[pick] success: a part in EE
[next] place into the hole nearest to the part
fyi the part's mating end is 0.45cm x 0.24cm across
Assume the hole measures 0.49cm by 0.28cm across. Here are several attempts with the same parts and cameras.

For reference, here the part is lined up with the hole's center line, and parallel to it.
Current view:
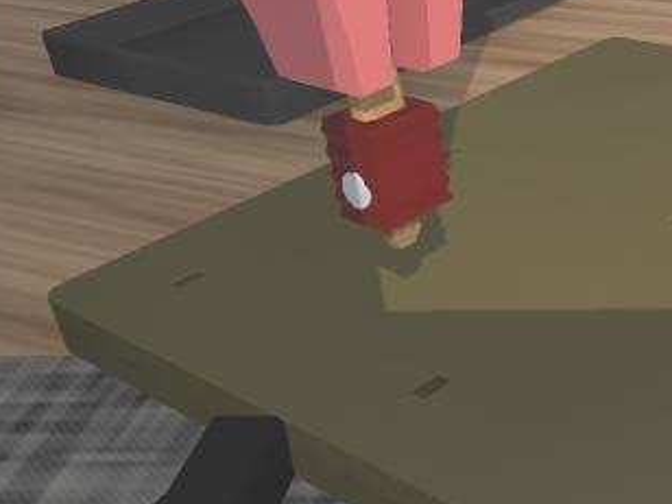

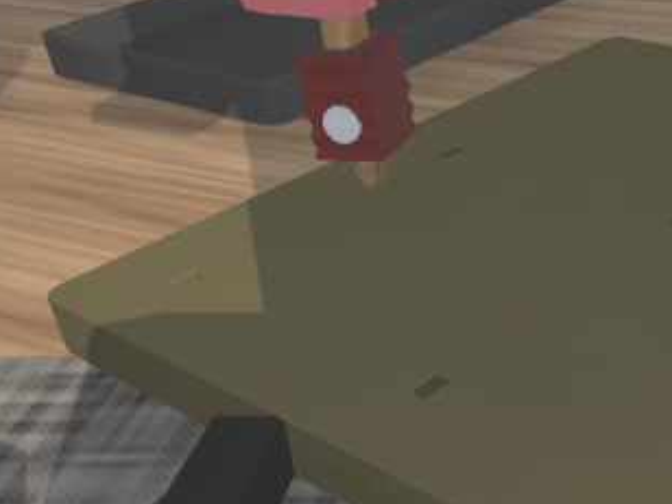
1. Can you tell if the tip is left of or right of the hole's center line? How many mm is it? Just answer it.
Left, 1.9 mm
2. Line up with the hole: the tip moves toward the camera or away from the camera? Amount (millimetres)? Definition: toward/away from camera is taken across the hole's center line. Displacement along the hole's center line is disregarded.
Toward, 2.6 mm

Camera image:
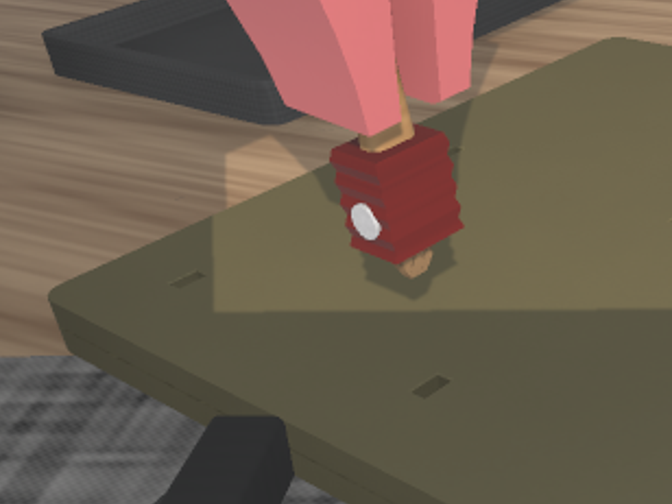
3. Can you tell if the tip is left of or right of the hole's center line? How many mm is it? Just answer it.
Right, 0.7 mm
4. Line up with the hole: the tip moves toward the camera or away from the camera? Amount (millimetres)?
Away, 3.8 mm

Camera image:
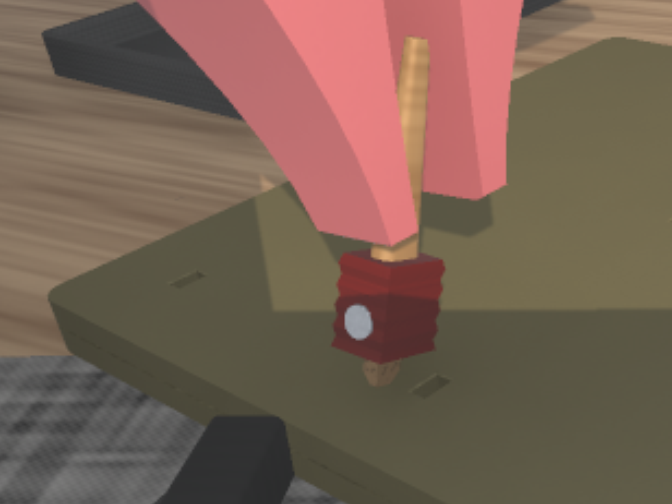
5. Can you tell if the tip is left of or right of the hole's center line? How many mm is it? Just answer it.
Left, 6.5 mm

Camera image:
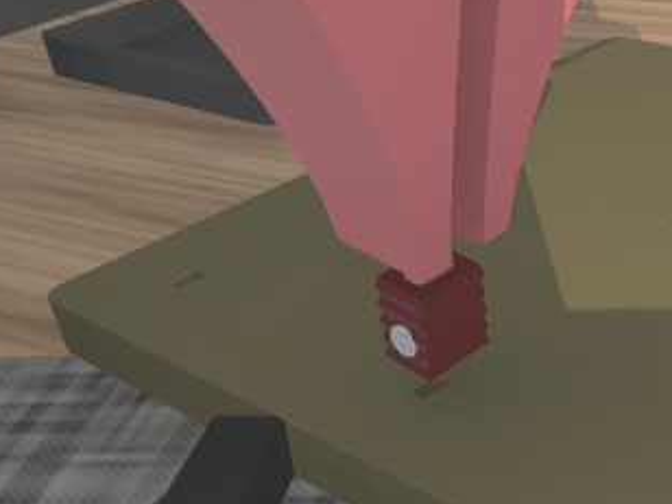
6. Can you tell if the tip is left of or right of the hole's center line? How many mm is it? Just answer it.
Right, 1.5 mm
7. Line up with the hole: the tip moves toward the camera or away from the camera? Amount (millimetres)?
Toward, 0.5 mm

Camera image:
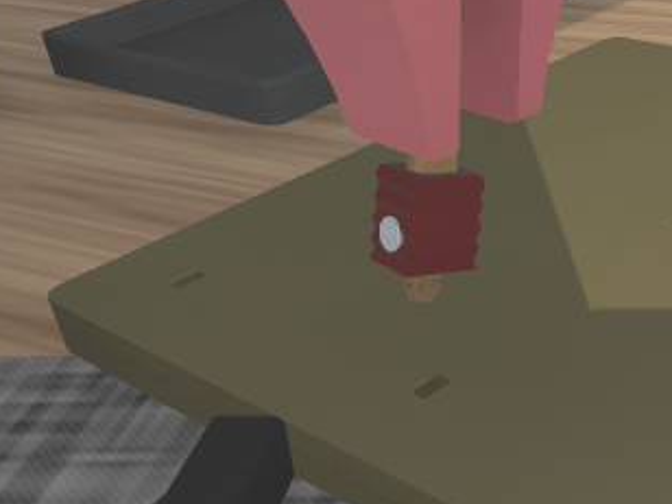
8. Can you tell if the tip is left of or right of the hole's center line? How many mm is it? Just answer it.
Right, 0.7 mm
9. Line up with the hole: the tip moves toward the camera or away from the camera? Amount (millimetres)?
Toward, 3.1 mm

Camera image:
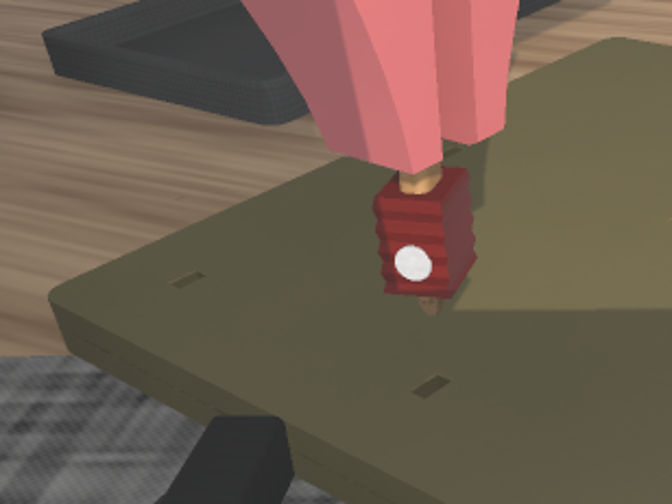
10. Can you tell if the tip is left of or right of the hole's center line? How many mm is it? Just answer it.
Right, 2.3 mm
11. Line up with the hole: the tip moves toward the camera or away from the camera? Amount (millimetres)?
Away, 3.0 mm

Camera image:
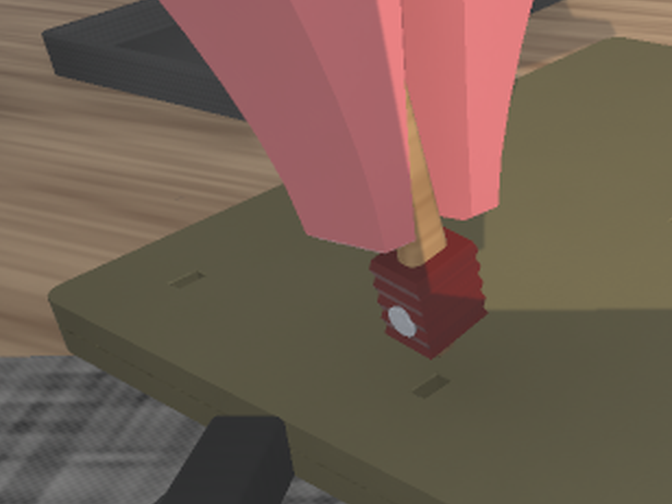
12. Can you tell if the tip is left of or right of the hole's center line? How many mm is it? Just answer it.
Right, 2.4 mm
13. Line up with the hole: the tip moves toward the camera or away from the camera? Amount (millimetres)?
Toward, 3.2 mm
